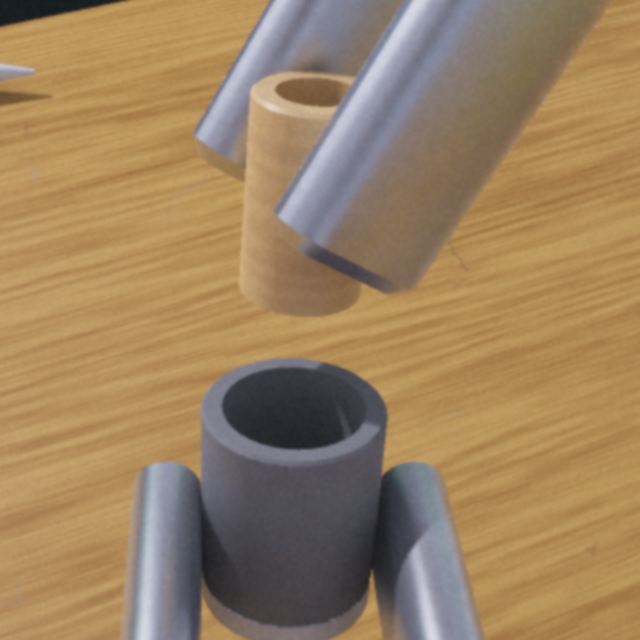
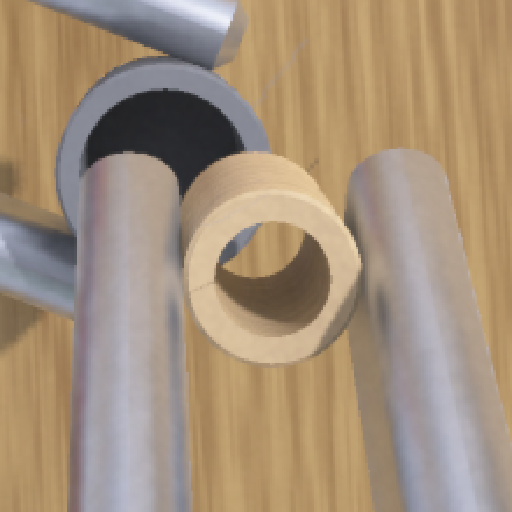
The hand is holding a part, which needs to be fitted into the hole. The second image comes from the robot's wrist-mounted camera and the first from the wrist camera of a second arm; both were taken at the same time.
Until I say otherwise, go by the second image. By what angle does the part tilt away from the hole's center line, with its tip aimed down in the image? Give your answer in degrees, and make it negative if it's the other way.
-2

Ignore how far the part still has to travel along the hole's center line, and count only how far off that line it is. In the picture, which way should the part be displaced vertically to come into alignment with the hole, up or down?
Up

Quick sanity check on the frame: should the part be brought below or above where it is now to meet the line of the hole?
Above

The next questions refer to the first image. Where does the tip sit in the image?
[299, 286]

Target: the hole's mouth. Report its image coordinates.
[294, 406]

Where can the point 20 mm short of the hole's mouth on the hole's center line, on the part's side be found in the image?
[302, 246]

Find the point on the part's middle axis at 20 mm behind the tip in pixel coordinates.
[315, 116]

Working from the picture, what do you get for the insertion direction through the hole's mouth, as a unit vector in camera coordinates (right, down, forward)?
[0.00, 0.82, 0.57]

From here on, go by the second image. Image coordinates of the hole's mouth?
[164, 173]

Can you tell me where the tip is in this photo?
[254, 228]

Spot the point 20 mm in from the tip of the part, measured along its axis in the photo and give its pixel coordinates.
[270, 272]

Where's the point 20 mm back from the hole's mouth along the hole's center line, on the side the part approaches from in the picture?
[167, 197]

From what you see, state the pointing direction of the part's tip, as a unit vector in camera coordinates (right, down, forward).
[-0.01, -0.04, 1.00]

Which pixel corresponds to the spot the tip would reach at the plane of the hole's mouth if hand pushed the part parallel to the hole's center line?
[247, 213]

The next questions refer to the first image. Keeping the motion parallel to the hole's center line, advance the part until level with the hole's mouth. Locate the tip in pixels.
[296, 364]
